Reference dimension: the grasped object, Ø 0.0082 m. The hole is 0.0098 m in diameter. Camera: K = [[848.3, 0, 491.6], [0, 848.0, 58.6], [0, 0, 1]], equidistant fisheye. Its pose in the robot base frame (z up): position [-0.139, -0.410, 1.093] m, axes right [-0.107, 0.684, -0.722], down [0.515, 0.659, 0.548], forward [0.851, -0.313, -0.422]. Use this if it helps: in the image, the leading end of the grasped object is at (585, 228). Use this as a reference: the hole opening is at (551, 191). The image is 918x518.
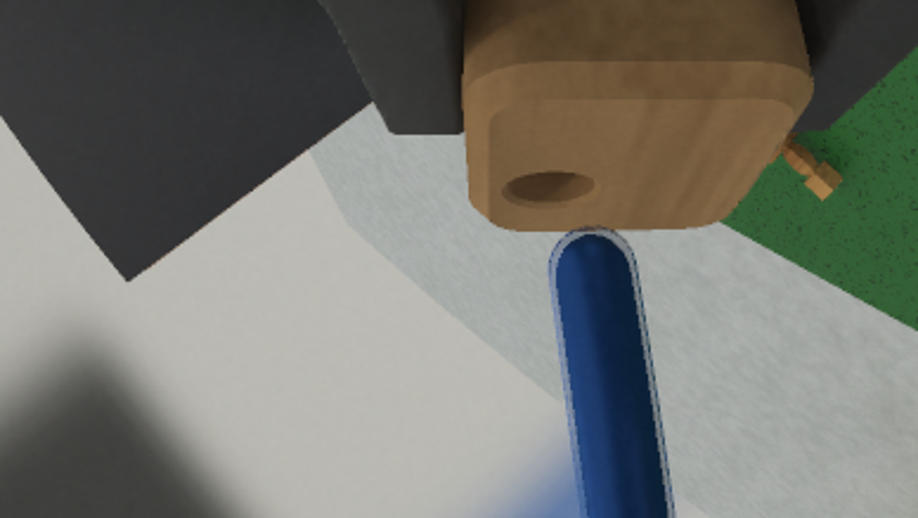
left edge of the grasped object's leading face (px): (566, 231)
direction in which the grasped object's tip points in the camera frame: [-0.11, -0.89, 0.45]
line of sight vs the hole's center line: 68°
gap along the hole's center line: 9 mm
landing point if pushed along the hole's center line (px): (581, 139)
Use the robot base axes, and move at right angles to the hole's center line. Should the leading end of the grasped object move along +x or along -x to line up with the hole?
+x
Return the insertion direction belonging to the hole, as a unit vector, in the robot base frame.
[0.00, -0.73, -0.69]
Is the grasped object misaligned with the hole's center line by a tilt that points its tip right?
no
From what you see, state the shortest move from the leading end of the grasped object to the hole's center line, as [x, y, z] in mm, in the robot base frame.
[13.5, -0.5, 0.5]
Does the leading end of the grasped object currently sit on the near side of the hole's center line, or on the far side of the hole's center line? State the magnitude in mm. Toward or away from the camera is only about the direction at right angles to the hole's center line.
near side, 13 mm
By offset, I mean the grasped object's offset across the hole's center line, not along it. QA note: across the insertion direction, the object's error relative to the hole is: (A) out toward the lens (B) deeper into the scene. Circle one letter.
A
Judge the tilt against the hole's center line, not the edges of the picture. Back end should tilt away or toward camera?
toward
